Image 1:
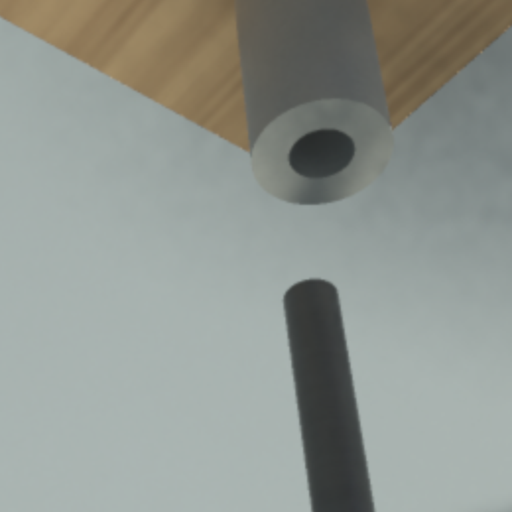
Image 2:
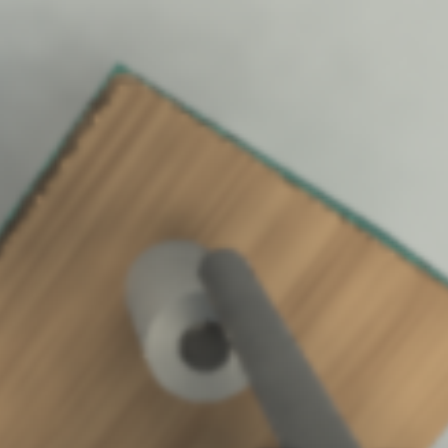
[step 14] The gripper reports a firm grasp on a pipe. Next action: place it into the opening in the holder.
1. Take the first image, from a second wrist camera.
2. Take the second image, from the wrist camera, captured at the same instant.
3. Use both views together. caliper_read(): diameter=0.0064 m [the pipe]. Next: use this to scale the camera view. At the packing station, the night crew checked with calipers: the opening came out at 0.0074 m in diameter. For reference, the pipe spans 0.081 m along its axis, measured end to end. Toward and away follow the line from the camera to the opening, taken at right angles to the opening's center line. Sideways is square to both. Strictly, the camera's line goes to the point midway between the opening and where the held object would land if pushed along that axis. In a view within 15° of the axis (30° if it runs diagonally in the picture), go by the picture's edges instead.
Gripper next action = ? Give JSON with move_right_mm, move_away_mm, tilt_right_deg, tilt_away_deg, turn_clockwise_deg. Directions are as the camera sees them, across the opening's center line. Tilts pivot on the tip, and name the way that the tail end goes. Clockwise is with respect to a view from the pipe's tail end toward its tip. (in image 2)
{"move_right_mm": -6.8, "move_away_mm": 11.3, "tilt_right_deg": 1, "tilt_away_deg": -2, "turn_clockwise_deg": 0}
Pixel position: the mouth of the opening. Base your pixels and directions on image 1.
(321, 154)
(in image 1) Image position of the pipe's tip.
(310, 298)
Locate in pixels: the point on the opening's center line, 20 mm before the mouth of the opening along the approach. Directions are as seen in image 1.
(340, 283)
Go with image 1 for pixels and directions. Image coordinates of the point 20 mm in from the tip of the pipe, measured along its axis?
(330, 429)
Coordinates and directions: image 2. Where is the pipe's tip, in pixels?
(223, 271)
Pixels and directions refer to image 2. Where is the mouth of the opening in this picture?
(205, 346)
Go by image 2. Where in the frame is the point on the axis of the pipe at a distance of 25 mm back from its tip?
(260, 339)
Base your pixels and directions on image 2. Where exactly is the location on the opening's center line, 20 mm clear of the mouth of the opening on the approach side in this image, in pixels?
(232, 397)
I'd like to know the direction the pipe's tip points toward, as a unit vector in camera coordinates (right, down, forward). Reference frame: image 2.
[0.07, -0.27, 0.96]
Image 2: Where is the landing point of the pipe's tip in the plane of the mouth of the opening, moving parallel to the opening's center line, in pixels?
(210, 252)
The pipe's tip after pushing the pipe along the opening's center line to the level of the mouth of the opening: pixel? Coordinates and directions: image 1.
(302, 237)
